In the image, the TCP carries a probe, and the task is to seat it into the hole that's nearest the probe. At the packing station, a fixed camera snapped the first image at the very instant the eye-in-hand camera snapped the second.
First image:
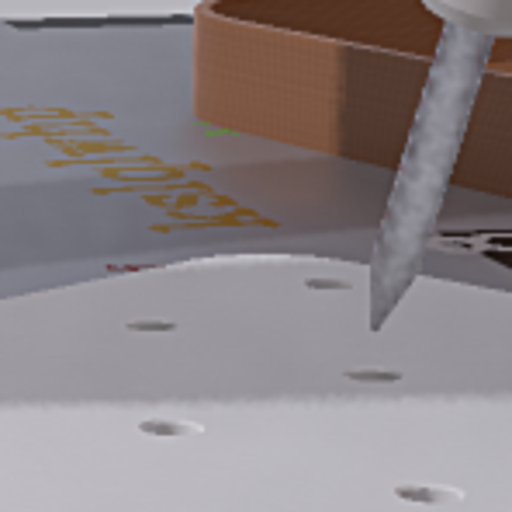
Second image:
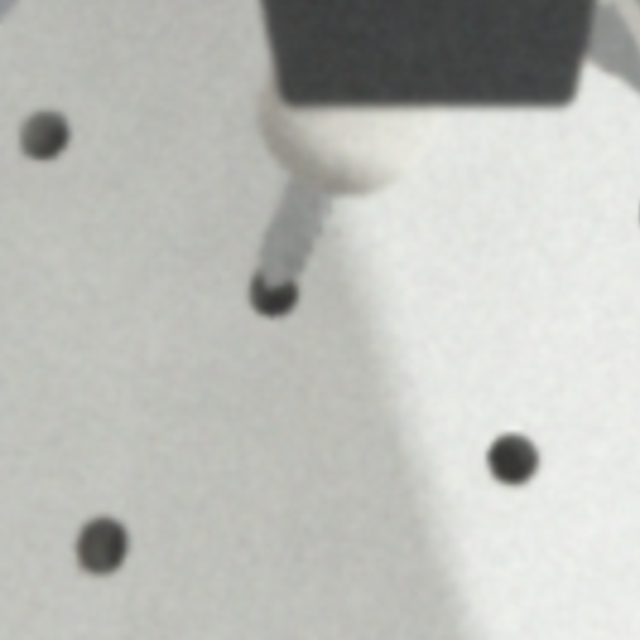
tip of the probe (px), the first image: (374, 329)
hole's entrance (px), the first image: (373, 374)
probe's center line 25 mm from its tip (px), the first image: (461, 57)
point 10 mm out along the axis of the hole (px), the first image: (376, 254)
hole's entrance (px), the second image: (272, 292)
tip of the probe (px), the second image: (269, 286)
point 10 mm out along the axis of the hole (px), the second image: (265, 276)
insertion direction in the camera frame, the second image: [-0.02, 0.33, 0.94]
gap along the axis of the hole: 3.7 mm
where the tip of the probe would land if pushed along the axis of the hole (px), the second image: (272, 292)
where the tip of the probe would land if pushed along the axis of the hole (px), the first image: (373, 374)
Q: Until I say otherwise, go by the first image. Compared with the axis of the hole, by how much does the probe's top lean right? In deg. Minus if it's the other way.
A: +15
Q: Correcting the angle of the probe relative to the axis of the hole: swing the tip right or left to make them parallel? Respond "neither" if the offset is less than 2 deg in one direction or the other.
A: right
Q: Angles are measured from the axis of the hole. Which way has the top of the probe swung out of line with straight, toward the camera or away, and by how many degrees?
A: Toward the camera, 14°
